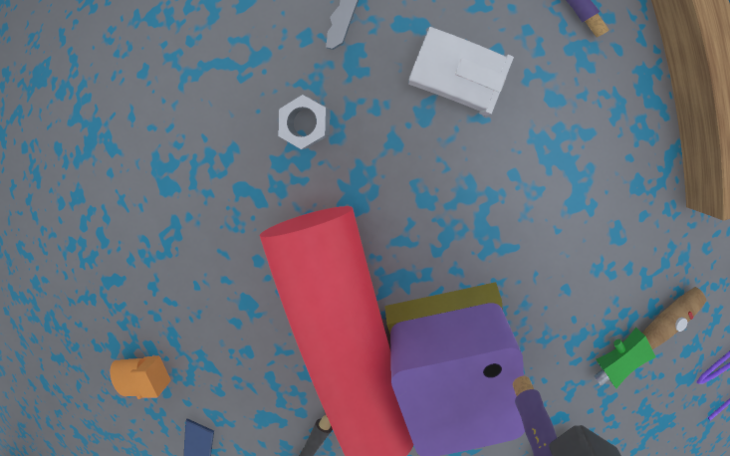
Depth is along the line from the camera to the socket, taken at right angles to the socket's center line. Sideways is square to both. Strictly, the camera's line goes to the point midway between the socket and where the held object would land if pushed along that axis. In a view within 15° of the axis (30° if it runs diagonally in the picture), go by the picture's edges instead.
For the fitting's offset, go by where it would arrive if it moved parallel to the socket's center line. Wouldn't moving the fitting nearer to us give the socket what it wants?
Yes
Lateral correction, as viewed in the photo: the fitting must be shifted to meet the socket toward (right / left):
Left
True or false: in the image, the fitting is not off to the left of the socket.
True
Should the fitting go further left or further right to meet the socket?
left
